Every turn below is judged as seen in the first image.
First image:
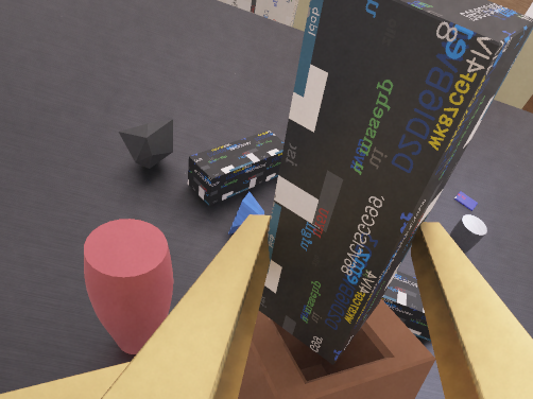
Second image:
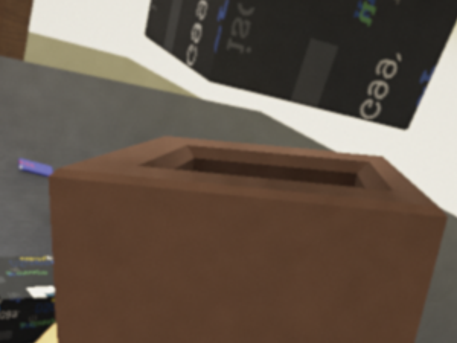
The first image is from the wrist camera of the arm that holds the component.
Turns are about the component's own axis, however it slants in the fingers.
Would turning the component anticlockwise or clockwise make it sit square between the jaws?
anticlockwise
